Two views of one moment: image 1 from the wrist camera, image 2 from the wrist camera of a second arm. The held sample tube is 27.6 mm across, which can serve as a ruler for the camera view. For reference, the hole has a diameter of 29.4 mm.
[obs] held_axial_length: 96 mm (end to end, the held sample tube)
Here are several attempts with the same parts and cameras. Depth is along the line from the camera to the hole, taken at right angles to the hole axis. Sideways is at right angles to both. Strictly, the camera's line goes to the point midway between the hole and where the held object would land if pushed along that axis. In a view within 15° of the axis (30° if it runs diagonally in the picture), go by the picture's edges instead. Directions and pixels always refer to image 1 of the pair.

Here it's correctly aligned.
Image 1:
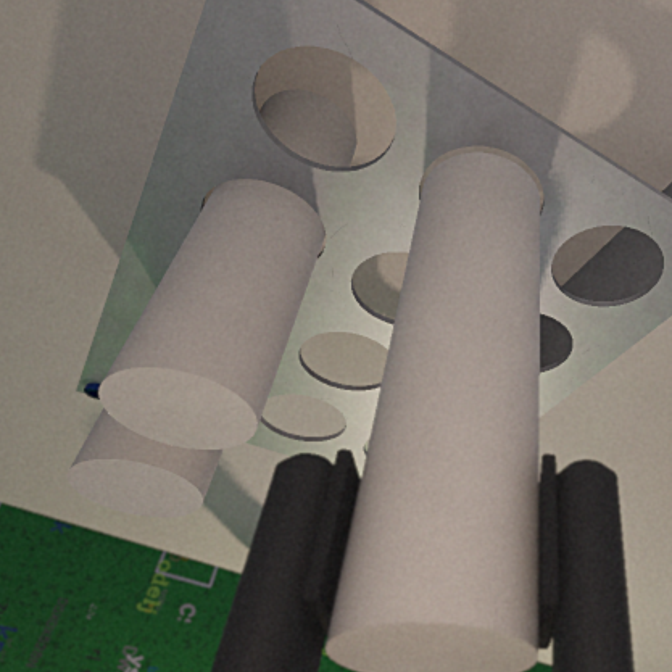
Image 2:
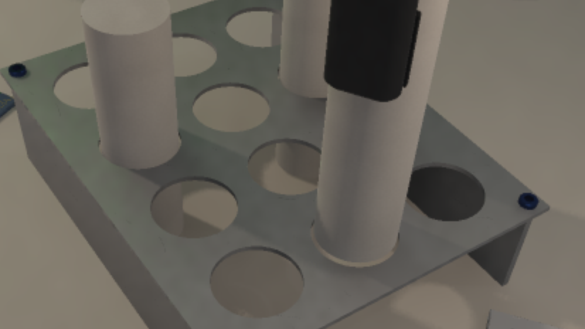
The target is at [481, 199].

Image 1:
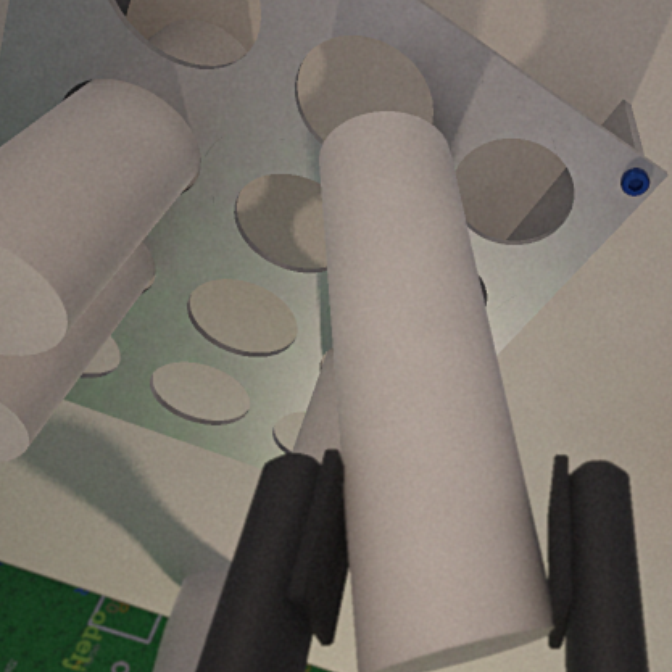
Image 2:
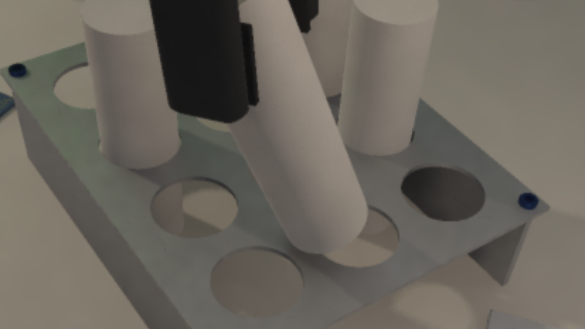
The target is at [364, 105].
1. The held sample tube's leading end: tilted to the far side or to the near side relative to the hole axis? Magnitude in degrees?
near side, 8°

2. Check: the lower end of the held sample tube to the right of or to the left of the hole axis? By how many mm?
right, 8.3 mm
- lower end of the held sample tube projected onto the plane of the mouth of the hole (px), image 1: [391, 143]

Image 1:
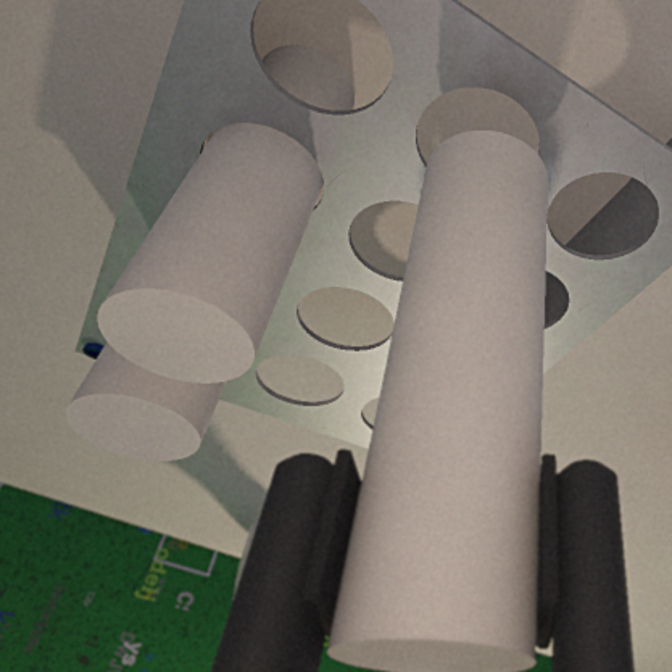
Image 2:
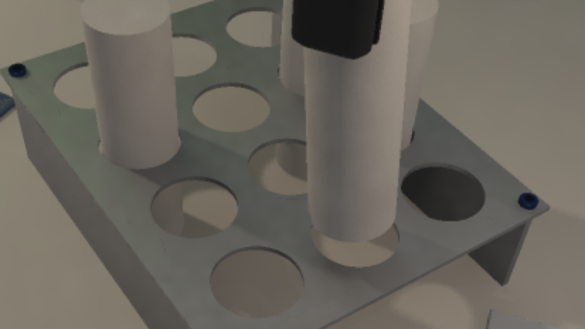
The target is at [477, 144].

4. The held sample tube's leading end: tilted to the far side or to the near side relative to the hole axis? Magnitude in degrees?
near side, 6°

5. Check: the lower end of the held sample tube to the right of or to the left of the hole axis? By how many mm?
right, 3.1 mm
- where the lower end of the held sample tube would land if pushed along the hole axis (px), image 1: [490, 150]

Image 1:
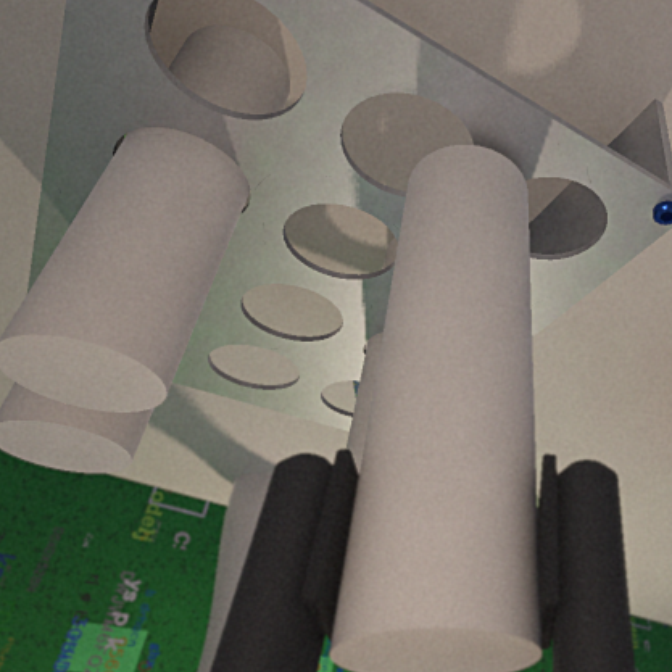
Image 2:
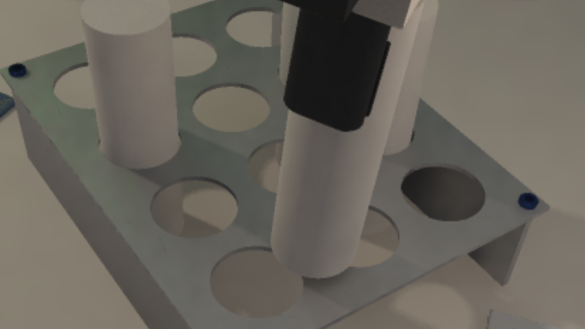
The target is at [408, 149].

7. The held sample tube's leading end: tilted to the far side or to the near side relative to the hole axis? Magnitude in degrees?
far side, 5°

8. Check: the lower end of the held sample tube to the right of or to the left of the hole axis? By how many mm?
right, 14.6 mm
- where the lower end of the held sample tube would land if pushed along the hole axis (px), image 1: [469, 185]

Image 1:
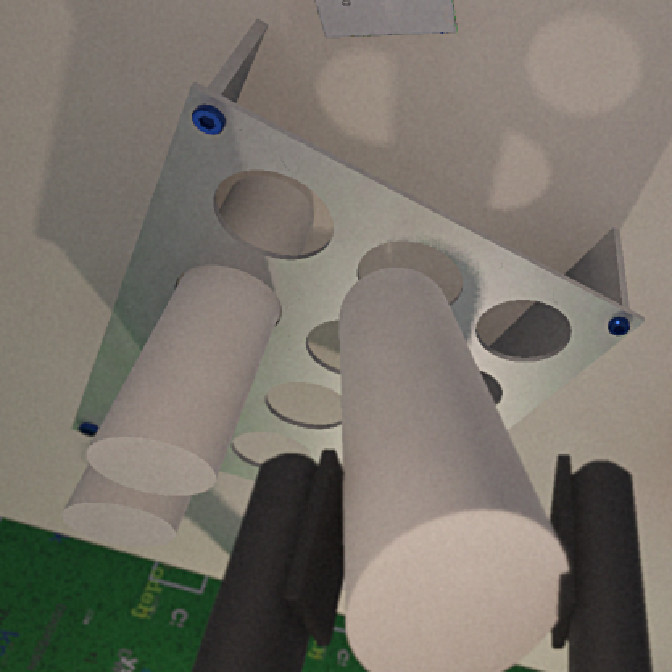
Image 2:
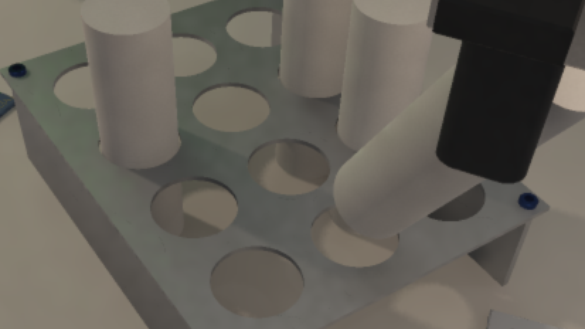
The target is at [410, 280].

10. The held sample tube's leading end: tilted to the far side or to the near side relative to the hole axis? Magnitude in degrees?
far side, 29°

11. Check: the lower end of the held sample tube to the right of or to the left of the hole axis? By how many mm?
left, 2.0 mm
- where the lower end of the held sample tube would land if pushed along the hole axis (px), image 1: [404, 271]

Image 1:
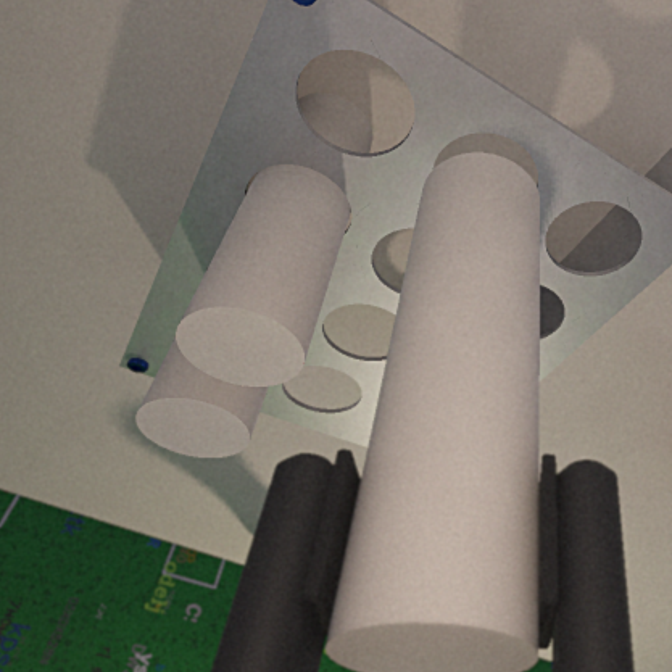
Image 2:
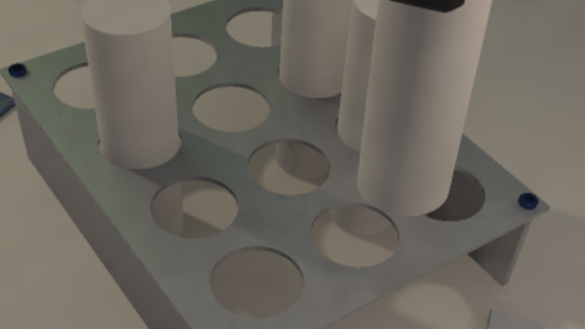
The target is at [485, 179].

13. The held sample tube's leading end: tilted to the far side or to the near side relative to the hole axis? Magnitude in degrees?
near side, 2°
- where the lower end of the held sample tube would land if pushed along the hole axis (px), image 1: [485, 140]
